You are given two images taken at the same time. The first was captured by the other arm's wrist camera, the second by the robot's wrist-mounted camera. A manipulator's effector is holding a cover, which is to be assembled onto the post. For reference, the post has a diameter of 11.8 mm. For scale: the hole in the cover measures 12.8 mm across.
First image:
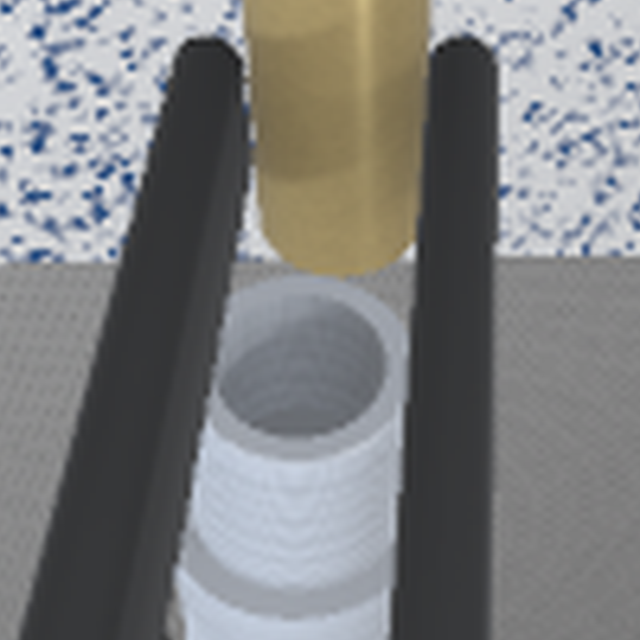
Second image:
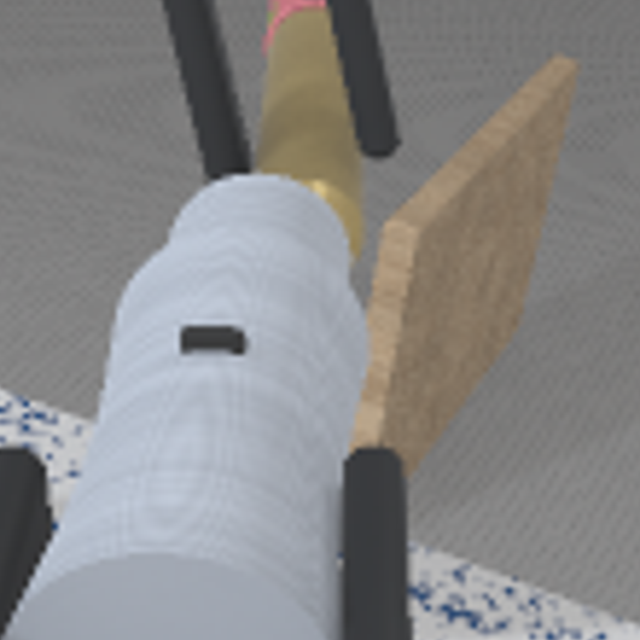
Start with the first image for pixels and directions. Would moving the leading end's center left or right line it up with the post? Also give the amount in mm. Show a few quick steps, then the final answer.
Leading end at (300,364), post at (342,224)
Gap along the axis ≈ 10.8 mm
Pushed straight on, it lands at (295,277)
Its miss has a component of 49.4 px left
Scale that way ≈ 14.28 px/mm
Offset = 49.4 / 14.28 = 3.5 mm
Answer: Right, 3.5 mm
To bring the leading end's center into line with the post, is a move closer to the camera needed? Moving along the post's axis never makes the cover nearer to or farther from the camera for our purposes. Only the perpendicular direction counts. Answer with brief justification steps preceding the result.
The first image: leading end at (300,364), post at (342,224)
The second image: leading end at (260,256), post at (305,241)
Let g be the gap along the axis, d the offset away from the first image's camera, and s the offset to the right in the first image
s ≈ -3.5 mm
In the first image it looks 10.1 mm out along the axis: 0.61 g - 0.79 d - 0.02 s = 10.1
In the second image it looks 1.6 mm out along the axis: 0.46 g + 0.88 d - 0.15 s = 1.6
Solving: g = 10.7 mm, d = -4.4 mm
Answer: No
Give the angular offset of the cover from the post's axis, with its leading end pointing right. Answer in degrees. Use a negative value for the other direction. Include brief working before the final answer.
Leading end at (300,364)
30 mm back along its center line: (298,575)
If it were straight, that would be at (311,562)
The difference has a component of 13.3 px left
At about 11.93 px/mm, that's 13.3 / 11.93 = 1.1 mm
Its tail end leans asin(1.1 / 30) = 2° that way, so its leading end points right
Answer: +2
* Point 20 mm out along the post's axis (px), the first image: (346,379)
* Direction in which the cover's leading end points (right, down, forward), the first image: [0.09, -0.73, -0.68]
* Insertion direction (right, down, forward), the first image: [0.06, -0.70, -0.71]
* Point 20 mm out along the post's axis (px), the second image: (300,343)
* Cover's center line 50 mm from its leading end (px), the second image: (195,572)
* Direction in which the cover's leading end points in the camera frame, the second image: [0.03, -0.50, 0.86]
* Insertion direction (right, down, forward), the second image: [-0.01, -0.53, 0.85]
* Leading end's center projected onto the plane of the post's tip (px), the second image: (265,205)
